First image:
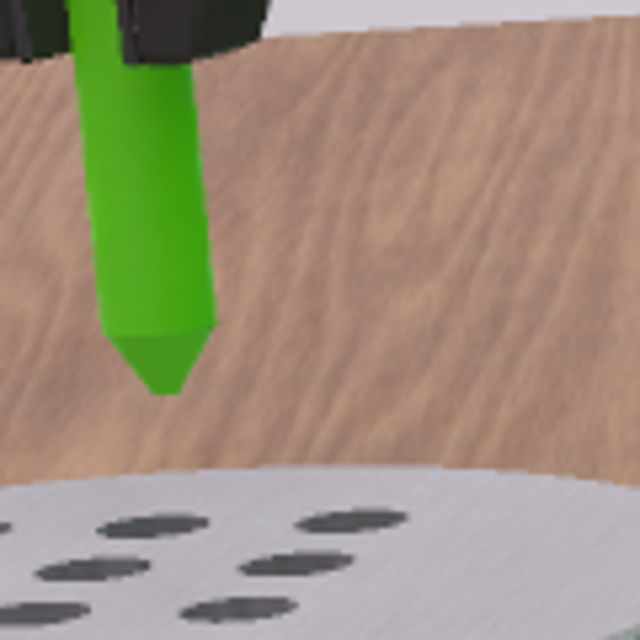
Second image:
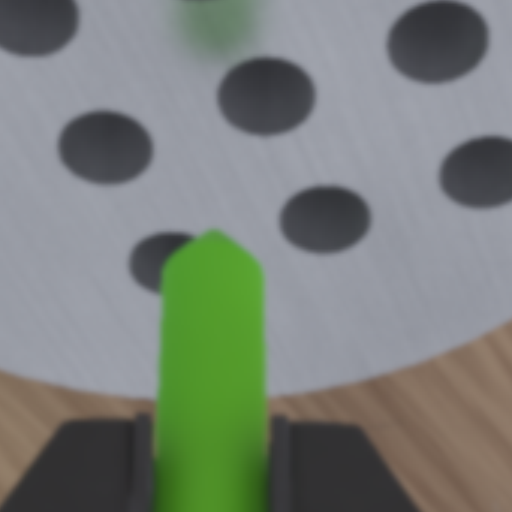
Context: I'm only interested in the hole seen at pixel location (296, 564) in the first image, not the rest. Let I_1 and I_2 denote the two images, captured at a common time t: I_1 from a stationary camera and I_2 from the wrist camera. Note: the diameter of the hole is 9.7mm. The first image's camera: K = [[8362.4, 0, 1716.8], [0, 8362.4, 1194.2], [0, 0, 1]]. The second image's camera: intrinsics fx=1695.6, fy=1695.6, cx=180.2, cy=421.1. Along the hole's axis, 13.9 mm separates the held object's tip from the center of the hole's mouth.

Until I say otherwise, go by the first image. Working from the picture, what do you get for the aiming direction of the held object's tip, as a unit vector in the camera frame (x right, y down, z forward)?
[0.05, 0.96, 0.28]

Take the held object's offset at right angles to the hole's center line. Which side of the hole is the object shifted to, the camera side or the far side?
The far side, 6.2 mm.

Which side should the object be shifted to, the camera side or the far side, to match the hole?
The camera side, 6.2 mm.

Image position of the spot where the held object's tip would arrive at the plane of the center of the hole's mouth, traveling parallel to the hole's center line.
[182, 559]

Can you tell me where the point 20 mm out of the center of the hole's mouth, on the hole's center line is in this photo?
[273, 323]

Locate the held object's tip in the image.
[166, 393]

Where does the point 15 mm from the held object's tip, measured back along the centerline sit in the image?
[147, 212]

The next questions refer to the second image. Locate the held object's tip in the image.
[214, 236]

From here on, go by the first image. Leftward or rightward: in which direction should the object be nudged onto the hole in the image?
Rightward

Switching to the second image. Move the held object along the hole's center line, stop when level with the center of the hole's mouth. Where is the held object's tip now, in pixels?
[215, 141]

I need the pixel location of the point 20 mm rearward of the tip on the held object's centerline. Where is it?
[211, 394]

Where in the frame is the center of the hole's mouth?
[105, 148]
